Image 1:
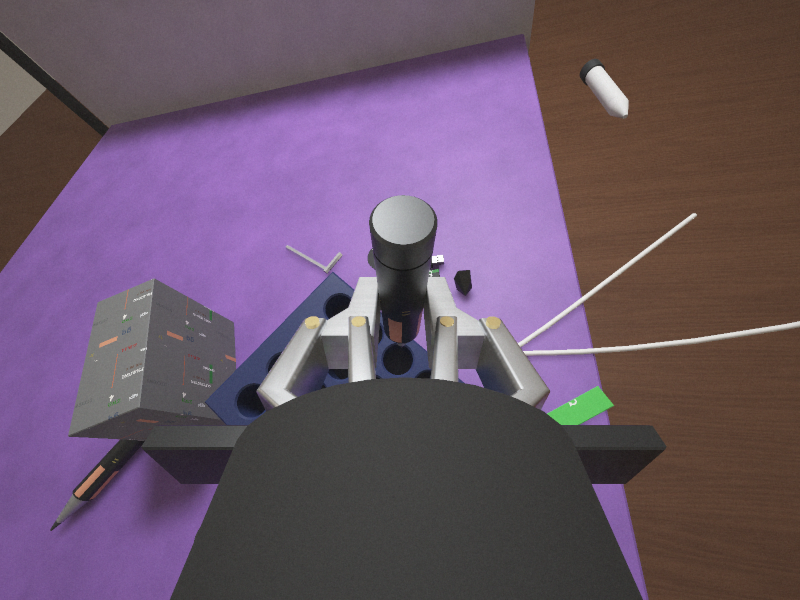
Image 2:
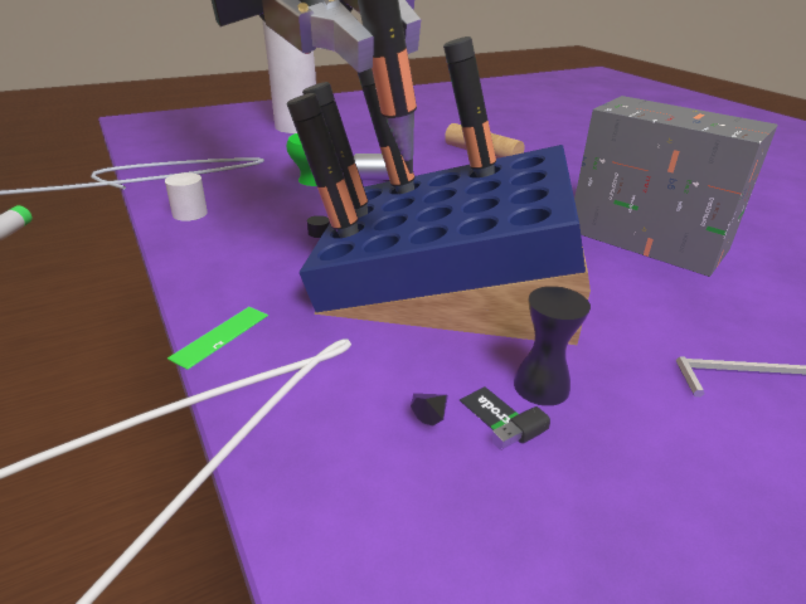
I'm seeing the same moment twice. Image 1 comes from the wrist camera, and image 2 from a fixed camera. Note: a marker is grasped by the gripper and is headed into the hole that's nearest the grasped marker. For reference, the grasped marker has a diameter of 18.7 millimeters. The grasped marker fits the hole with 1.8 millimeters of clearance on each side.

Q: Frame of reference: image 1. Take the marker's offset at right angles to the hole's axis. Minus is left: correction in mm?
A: -2.2 mm

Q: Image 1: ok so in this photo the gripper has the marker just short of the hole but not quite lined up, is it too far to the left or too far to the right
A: too far to the right

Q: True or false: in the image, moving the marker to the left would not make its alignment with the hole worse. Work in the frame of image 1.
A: True

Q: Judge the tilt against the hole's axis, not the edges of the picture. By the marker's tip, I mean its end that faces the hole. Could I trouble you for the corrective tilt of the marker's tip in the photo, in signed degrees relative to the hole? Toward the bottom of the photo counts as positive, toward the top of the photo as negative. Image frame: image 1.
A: -9°

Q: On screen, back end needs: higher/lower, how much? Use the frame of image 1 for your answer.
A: Lower, 9°

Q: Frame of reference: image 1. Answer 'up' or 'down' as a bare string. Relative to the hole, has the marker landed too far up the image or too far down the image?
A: up
